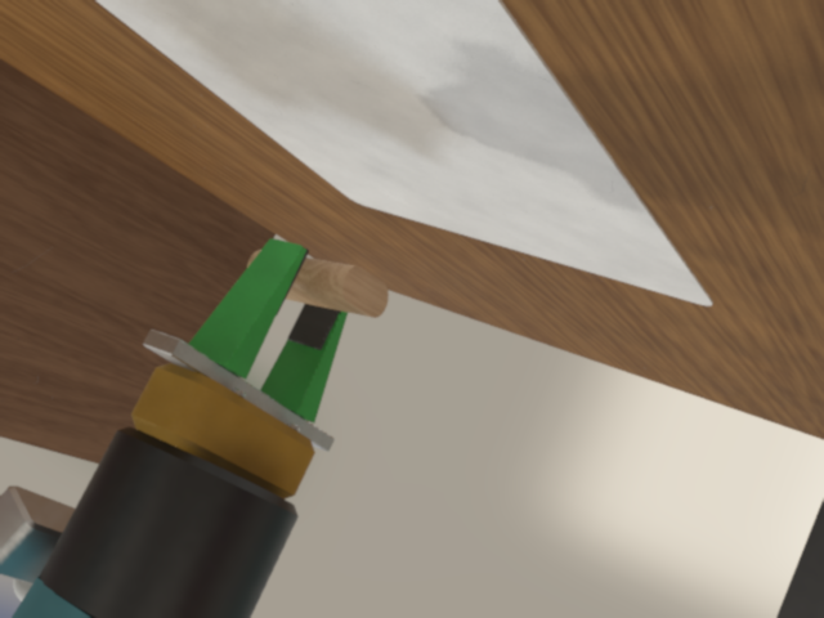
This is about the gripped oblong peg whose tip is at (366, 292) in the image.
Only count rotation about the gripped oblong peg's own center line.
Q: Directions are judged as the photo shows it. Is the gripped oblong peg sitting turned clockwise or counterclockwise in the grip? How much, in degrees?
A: Counterclockwise, 6°
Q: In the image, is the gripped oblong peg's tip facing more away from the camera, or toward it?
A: Toward
